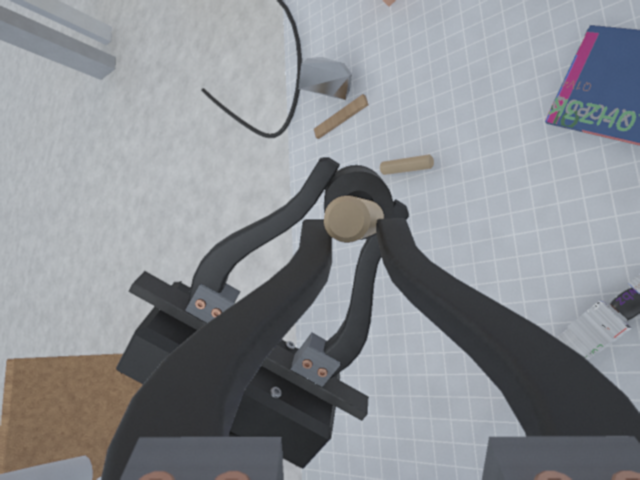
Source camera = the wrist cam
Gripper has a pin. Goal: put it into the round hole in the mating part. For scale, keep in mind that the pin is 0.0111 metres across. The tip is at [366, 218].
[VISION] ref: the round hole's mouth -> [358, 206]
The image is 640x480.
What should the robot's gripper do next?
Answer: Swing the pin's rear end 10.7° right and 11.5° down in the image, pivoting on its tip. Move the pin 2 mm left. Then guide it straight in.
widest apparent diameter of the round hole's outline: 32 px
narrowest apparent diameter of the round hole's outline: 31 px
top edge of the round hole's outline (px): [358, 190]
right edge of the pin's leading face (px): [379, 218]
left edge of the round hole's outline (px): [342, 206]
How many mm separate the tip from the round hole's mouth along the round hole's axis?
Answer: Unclear from nearly end-on: probably 8 to 26 mm. A side view would help.
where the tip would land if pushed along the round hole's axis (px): [362, 206]
